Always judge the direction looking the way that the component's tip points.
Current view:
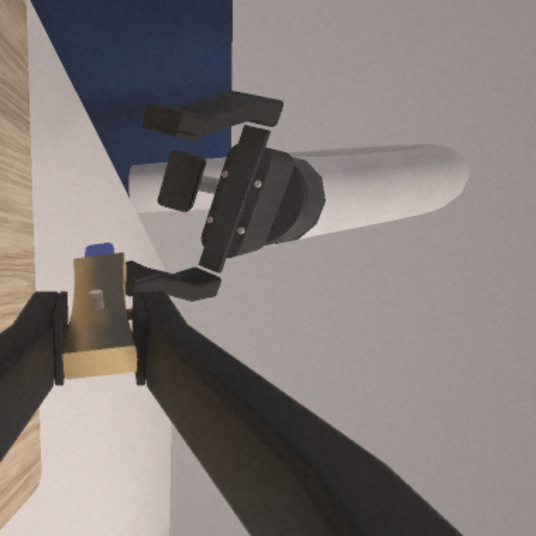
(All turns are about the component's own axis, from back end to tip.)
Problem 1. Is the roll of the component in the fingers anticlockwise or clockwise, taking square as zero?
Anticlockwise
